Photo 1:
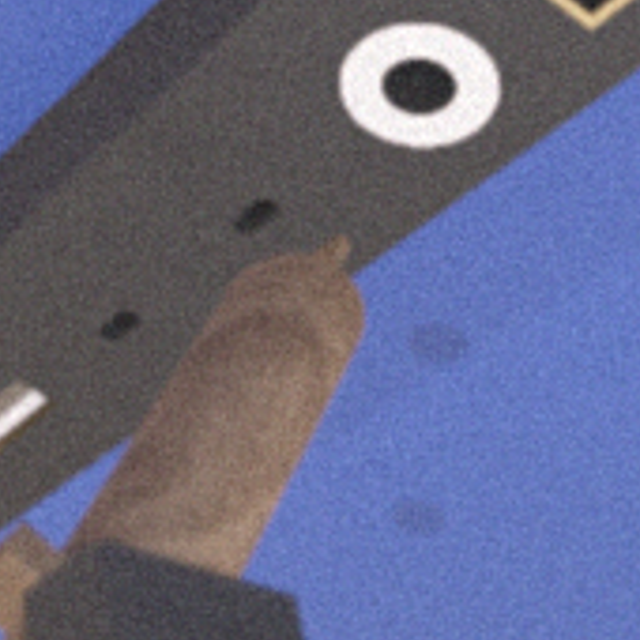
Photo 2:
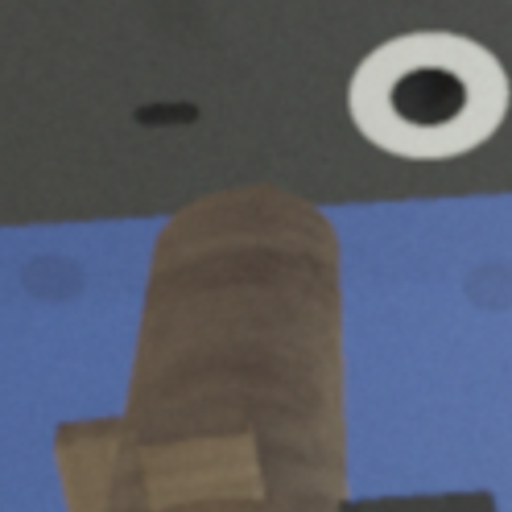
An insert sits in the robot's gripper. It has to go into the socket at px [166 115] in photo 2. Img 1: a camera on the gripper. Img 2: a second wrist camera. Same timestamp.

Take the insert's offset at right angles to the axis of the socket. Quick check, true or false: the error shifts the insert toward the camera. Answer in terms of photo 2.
False
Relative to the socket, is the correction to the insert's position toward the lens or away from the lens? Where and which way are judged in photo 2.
Toward the lens
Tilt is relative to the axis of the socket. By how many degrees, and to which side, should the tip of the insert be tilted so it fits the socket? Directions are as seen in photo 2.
2° to the left
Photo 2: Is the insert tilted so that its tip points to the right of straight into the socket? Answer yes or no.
yes
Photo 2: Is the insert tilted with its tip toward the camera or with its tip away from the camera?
It's tilted 16° with its tip away from the camera.
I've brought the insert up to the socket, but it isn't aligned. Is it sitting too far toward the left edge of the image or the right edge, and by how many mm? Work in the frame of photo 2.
The right edge, 6.8 mm
